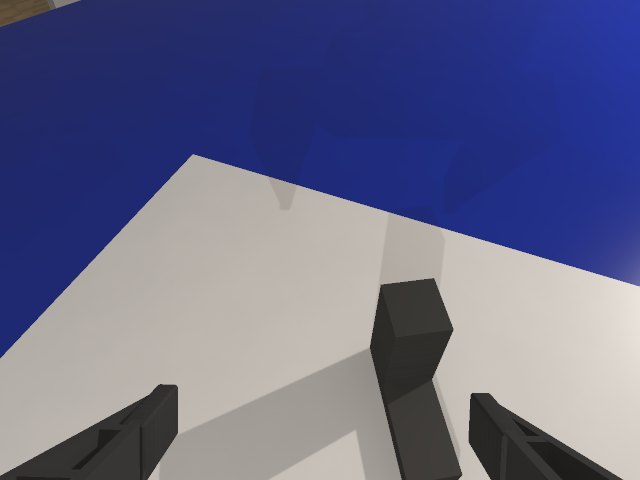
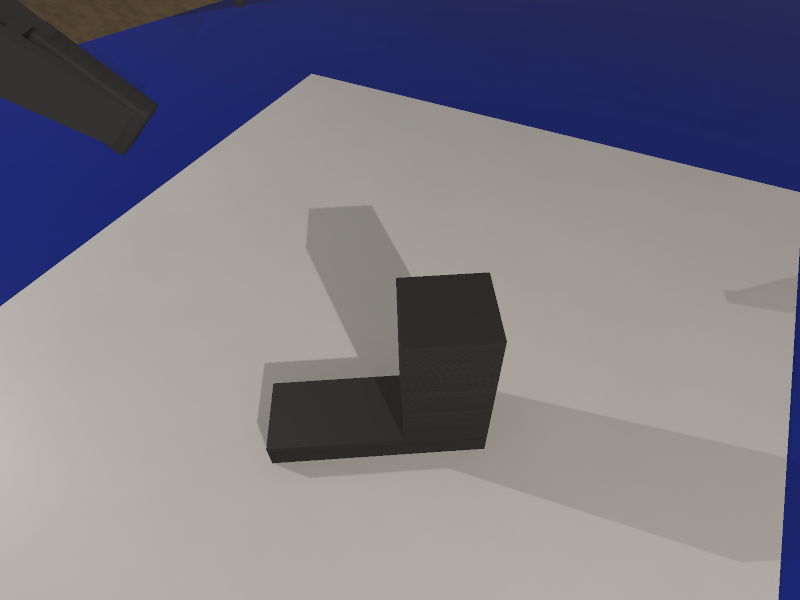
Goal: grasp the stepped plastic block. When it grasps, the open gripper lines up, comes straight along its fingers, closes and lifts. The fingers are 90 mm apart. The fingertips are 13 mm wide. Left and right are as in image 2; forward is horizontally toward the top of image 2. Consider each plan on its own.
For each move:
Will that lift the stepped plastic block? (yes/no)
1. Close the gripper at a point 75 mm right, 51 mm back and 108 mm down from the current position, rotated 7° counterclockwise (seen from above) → yes
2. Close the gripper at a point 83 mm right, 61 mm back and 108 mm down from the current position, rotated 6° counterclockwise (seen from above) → yes
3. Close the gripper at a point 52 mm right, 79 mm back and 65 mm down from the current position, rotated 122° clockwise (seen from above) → no
